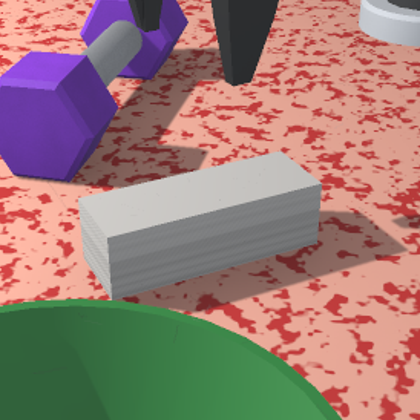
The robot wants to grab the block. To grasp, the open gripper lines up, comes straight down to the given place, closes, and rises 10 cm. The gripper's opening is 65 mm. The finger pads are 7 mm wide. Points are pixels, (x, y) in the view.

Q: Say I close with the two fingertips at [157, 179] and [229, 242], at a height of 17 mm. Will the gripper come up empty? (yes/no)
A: no
